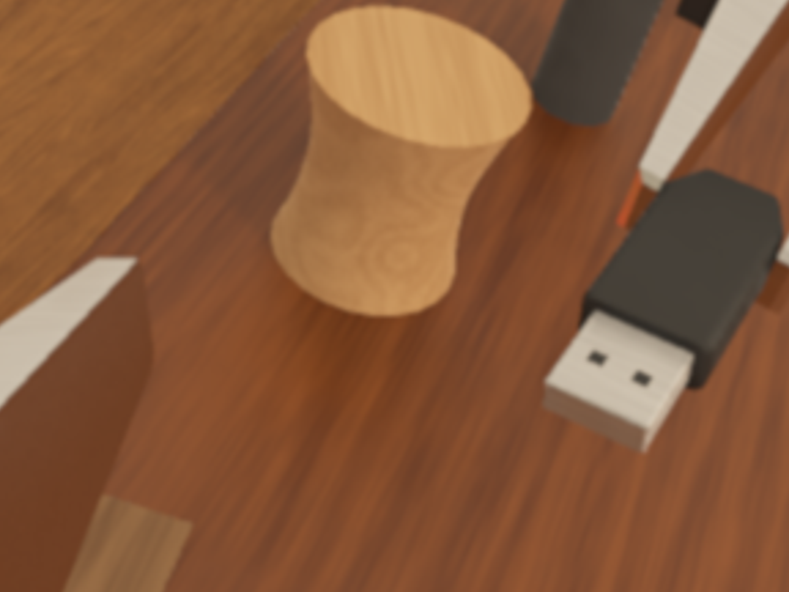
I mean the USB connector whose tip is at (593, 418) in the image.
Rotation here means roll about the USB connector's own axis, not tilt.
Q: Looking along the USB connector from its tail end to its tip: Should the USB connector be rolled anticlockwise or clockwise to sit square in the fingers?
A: anticlockwise
